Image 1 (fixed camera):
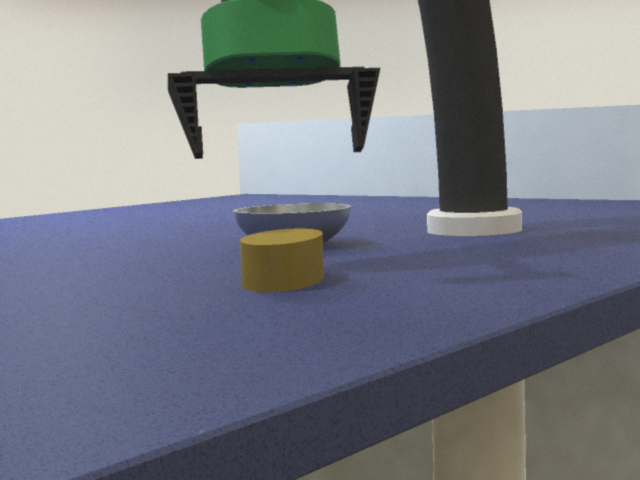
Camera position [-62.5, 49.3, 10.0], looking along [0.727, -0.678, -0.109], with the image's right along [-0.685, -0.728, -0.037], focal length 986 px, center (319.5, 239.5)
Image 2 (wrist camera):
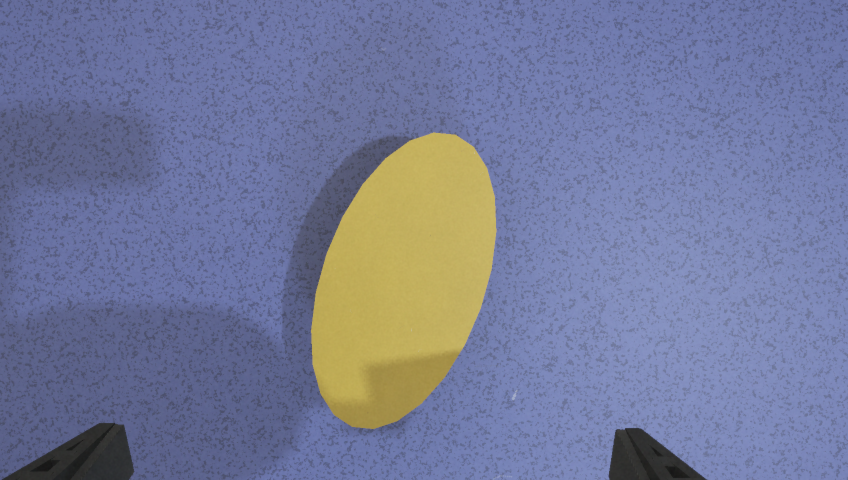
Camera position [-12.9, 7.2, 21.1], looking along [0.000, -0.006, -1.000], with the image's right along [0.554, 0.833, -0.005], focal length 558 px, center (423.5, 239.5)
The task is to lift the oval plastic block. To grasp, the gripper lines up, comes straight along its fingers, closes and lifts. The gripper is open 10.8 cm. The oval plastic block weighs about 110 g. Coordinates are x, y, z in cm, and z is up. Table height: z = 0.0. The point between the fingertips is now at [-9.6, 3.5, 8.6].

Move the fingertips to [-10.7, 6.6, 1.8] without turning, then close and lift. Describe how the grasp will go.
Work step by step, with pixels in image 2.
Open fingertips: [291, 297] and [603, 300]
Their height above the table: 1.8 cm
Way in: clear.
The fingers overlap it by 1.5 cm from their tips.
Width at the pads: 5.2 cm
Once gripped, the pads press on it about 5° from head-on.
Weight: about 110 g
Center of mass: [405, 277]
The pads can hold that.
Answer: It's held firmly, and lifts cleanly.

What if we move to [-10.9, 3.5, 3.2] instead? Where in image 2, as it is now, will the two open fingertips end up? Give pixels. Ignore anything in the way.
[197, 350] and [532, 353]

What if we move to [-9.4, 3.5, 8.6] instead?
[136, 455] and [616, 460]
